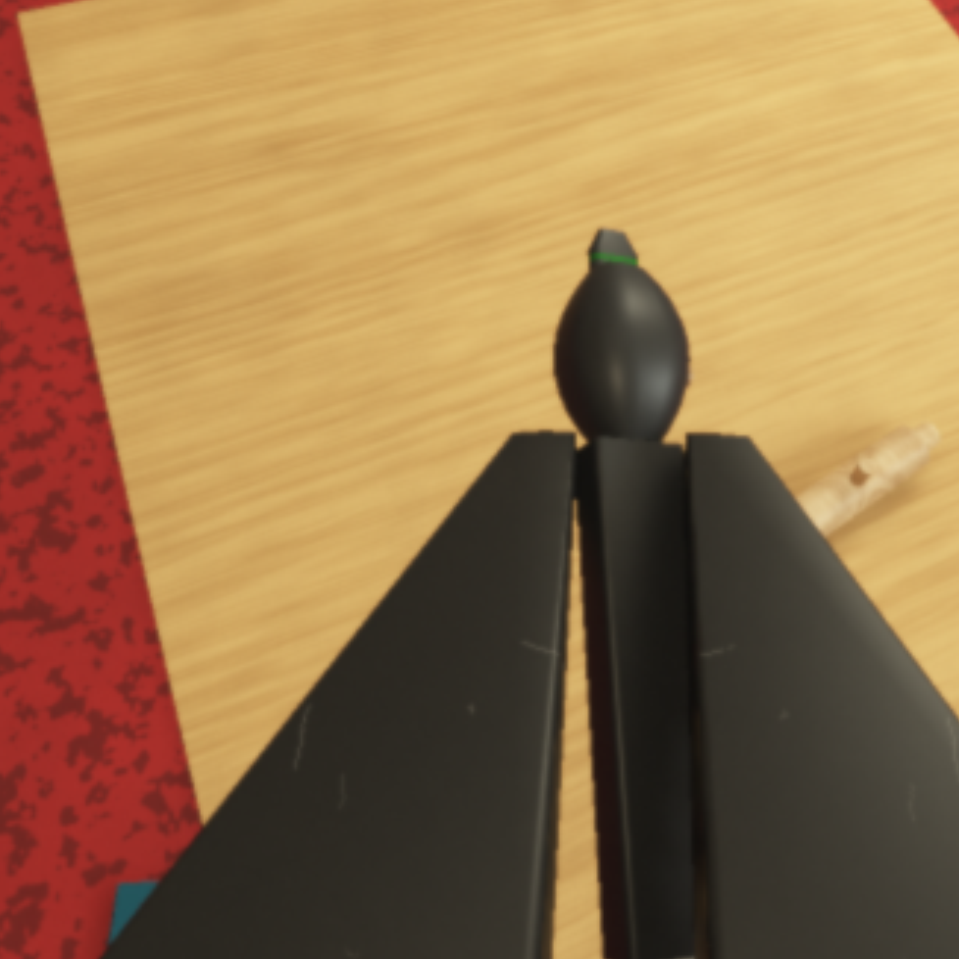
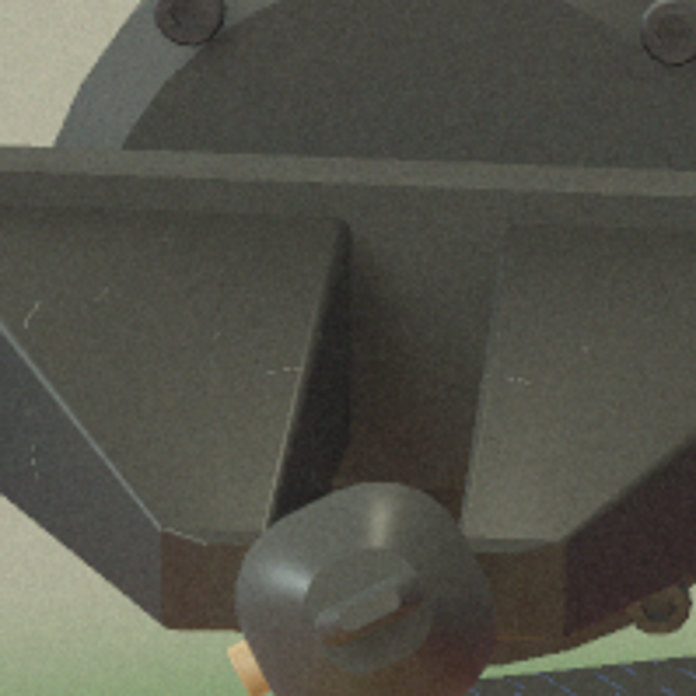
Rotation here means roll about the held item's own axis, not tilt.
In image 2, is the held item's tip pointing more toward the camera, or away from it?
toward
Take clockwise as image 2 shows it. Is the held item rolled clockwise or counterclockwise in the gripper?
counterclockwise
